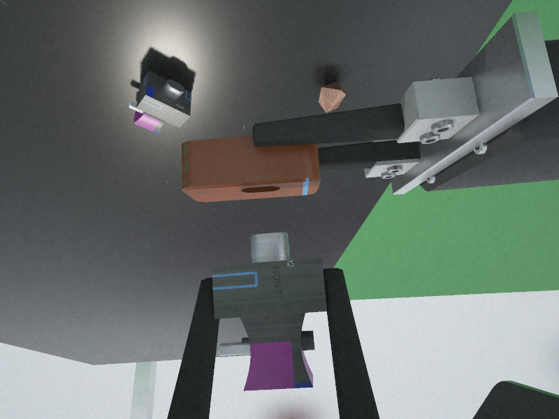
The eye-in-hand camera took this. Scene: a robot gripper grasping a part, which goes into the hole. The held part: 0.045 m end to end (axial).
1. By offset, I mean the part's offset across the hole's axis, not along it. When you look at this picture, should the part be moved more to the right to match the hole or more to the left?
left
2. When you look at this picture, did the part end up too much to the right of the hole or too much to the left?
right
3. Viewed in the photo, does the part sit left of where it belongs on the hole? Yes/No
No
